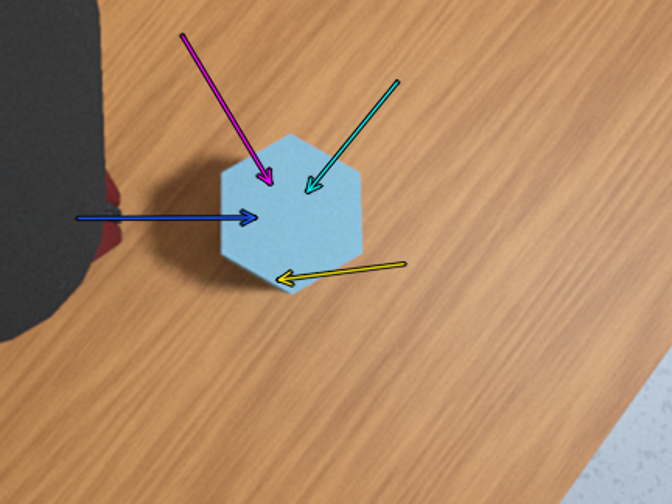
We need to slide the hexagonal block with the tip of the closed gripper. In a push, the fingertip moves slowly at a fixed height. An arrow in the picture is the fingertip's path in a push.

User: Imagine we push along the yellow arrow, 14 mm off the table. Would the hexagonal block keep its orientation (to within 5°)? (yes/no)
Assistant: no
